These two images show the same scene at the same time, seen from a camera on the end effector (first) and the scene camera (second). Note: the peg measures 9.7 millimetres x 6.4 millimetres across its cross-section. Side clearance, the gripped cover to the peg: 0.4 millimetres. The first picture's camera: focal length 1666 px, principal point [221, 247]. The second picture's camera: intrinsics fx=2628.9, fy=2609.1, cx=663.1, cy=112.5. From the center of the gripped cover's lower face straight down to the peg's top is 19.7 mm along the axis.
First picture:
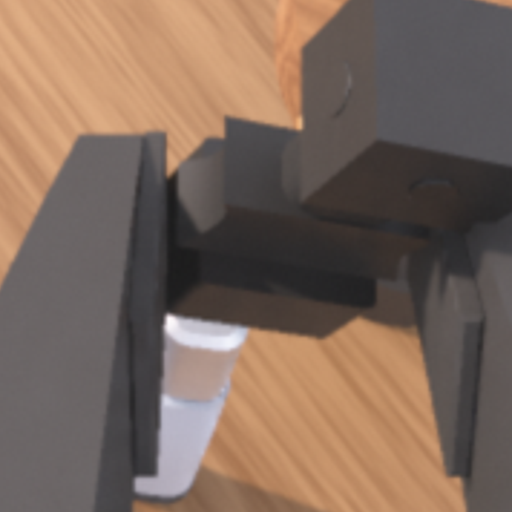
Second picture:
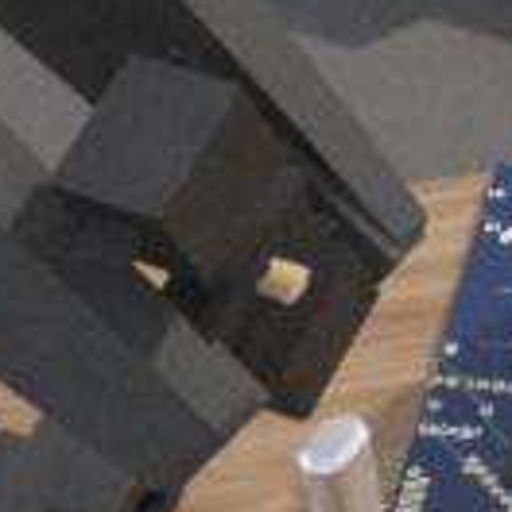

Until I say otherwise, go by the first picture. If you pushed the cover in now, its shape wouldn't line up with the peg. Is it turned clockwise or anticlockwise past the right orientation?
It's turned anticlockwise past it.
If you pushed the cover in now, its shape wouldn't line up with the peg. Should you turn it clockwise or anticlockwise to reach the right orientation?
Turn it clockwise.
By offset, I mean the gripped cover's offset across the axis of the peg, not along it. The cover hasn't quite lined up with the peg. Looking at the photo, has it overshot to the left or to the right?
It has overshot to the right.
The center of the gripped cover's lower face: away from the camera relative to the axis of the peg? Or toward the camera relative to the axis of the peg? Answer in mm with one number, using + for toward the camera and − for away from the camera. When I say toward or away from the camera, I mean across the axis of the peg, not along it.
+0.5
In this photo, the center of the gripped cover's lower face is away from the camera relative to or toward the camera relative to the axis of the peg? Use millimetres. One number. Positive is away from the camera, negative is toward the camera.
-0.5
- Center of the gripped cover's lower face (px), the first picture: [247, 258]
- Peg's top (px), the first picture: [207, 318]
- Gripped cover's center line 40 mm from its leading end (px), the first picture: [440, 100]
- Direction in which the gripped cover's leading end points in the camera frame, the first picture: [-0.39, 0.33, 0.86]
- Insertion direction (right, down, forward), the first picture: [-0.13, 0.41, 0.90]
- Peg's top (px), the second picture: [331, 438]
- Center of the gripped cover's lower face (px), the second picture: [291, 338]
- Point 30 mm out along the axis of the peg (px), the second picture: [292, 273]
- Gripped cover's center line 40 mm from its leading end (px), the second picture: [161, 158]
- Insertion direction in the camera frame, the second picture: [0.06, 0.73, 0.69]
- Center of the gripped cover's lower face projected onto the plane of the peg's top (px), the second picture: [317, 445]
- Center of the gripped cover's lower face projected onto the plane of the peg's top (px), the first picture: [221, 327]
